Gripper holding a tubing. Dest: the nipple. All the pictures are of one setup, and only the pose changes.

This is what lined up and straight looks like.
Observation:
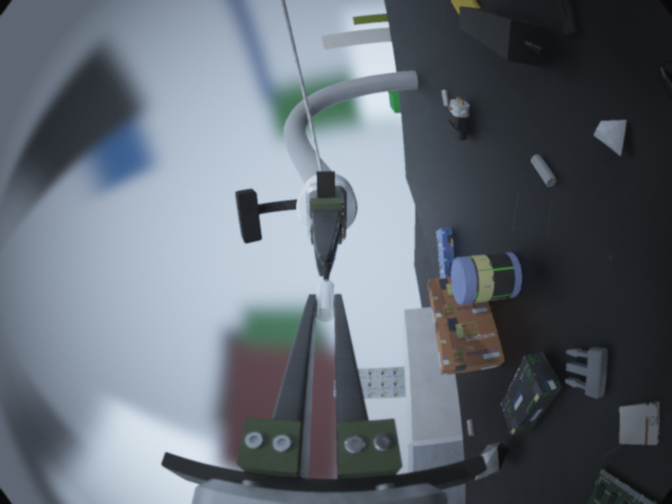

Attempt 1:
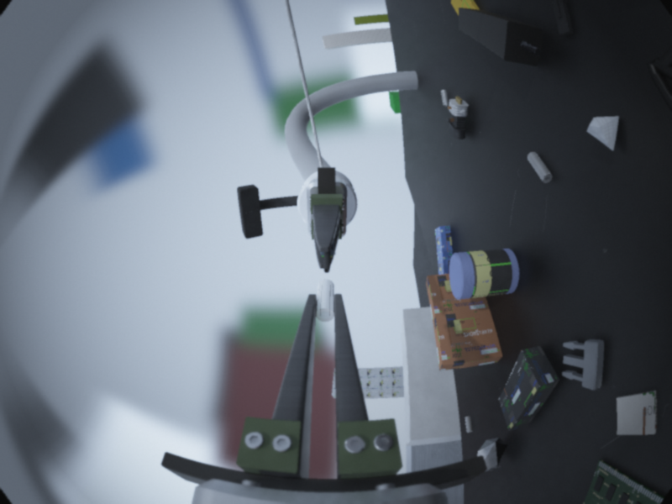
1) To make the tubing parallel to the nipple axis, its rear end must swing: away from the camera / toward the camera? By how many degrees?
0°
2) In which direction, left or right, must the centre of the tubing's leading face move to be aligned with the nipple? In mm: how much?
Right, 0.1 mm
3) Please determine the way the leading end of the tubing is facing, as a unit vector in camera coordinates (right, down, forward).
[-0.01, -0.46, 0.89]
